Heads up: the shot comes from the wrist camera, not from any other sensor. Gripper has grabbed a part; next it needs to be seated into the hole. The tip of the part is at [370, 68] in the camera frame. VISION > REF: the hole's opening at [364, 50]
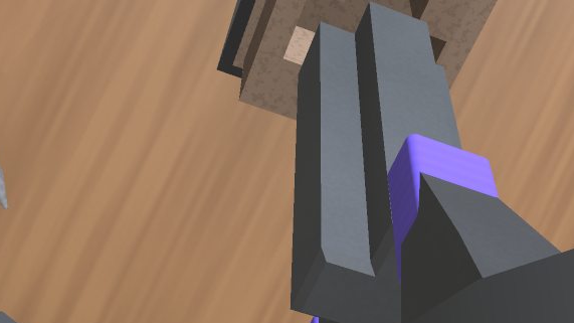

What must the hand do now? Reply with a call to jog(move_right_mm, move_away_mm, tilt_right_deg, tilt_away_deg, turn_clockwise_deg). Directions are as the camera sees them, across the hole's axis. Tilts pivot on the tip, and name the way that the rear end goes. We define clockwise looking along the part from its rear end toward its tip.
jog(-0.9, -0.4, 0, 0, 0)

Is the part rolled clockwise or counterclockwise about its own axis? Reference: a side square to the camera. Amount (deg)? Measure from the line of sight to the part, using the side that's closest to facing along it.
28 degrees clockwise

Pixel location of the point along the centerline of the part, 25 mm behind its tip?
[376, 134]

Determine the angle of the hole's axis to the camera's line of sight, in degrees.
26

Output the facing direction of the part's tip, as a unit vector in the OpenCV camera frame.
[0.00, -0.65, 0.76]

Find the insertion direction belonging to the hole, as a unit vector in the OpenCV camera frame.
[0.00, -0.65, 0.76]

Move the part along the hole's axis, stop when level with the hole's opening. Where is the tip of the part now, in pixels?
[368, 51]
